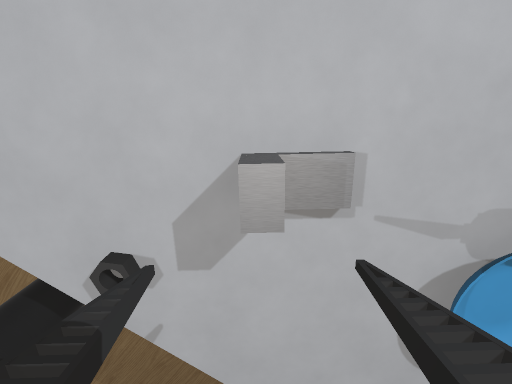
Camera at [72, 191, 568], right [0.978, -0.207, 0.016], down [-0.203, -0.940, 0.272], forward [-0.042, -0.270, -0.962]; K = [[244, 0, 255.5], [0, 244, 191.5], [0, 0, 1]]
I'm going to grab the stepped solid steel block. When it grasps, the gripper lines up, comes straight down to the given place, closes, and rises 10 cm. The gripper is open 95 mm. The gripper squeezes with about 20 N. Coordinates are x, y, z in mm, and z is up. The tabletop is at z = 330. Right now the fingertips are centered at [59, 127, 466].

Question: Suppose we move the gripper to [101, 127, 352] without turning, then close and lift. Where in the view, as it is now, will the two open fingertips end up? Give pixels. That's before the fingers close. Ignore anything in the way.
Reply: [246, 188] and [350, 186]

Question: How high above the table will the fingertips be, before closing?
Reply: 22 mm

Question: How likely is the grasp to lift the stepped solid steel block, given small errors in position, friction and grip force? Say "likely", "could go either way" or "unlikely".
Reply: unlikely

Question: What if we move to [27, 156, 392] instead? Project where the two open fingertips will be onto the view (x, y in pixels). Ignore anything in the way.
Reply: [138, 185] and [267, 182]

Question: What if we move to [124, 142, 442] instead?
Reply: [278, 197] and [453, 193]

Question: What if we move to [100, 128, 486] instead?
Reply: [236, 275] and [480, 269]

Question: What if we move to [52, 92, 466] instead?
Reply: [162, 331] and [347, 326]
